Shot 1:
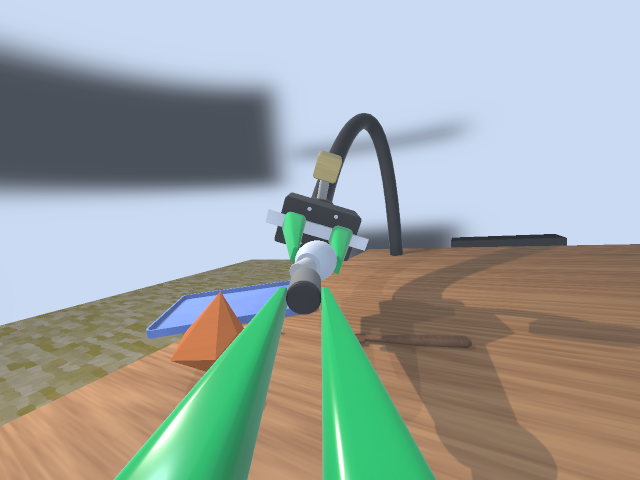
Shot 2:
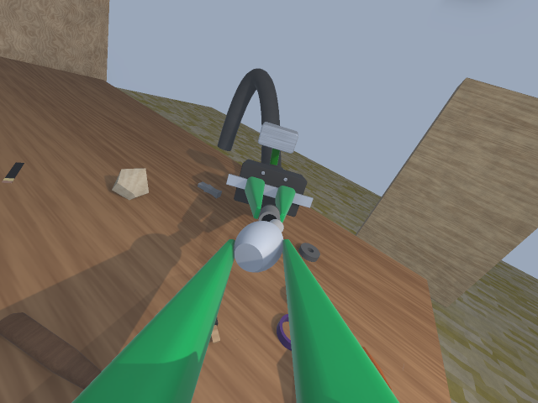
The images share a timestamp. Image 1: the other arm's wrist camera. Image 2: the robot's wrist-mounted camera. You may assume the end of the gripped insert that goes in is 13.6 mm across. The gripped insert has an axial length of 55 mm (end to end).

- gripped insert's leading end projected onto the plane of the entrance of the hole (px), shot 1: (296, 279)
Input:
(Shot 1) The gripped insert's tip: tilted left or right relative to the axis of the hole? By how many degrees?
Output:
left, 20°
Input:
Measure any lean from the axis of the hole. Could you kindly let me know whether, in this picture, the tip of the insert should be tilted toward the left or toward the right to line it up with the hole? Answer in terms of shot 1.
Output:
The tip should be tilted toward the right.
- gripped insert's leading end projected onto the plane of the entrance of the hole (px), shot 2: (276, 221)
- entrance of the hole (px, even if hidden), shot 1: (305, 281)
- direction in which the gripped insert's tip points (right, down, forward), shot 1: [-0.33, 0.15, -0.93]
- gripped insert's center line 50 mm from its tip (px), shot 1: (321, 257)
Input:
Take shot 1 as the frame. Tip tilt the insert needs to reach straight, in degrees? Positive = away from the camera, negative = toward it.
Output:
+3°
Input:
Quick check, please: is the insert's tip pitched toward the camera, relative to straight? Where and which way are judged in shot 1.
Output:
Yes
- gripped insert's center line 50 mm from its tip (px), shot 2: (251, 254)
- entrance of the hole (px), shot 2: (269, 221)
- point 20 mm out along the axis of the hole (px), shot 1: (307, 270)
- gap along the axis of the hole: 10.7 mm
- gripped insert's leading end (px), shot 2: (276, 226)
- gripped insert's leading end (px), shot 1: (298, 272)
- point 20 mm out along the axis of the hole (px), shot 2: (269, 230)
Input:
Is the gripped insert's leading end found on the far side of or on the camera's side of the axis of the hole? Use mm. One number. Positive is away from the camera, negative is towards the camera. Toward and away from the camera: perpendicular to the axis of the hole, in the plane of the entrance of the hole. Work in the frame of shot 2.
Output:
-0.1
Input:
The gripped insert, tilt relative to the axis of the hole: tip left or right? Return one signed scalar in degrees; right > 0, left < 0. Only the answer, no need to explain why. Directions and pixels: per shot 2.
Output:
20
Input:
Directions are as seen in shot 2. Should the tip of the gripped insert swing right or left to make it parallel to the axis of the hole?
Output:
left
